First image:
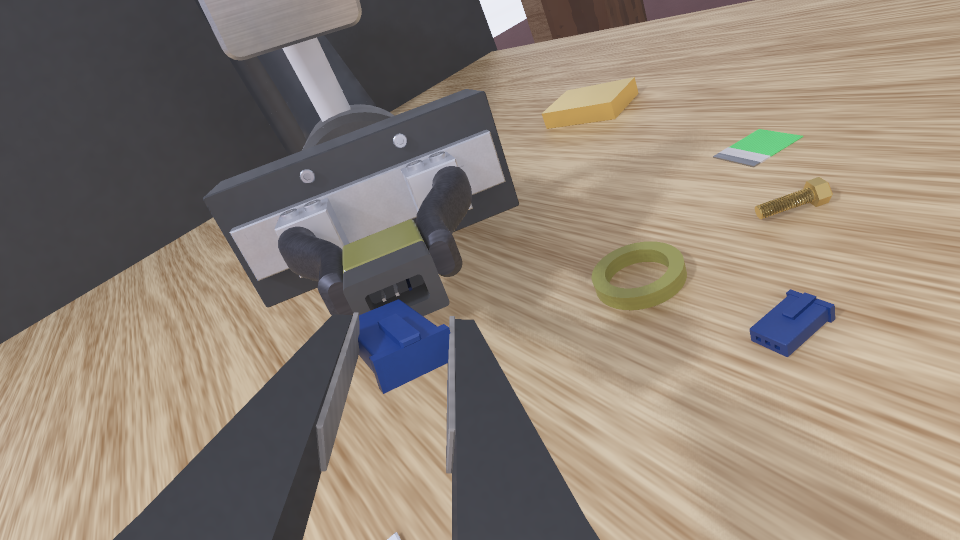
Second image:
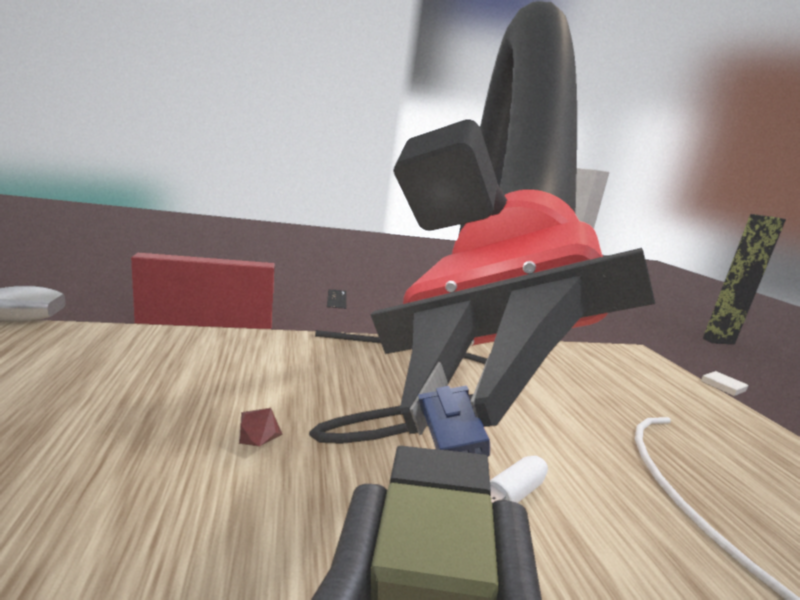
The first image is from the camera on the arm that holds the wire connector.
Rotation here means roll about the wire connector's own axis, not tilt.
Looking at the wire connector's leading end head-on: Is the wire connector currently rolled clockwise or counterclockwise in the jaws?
Clockwise
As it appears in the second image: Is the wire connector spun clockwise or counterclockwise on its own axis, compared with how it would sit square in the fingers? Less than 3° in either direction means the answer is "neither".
Clockwise
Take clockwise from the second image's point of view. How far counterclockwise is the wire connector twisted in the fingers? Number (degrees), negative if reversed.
-18
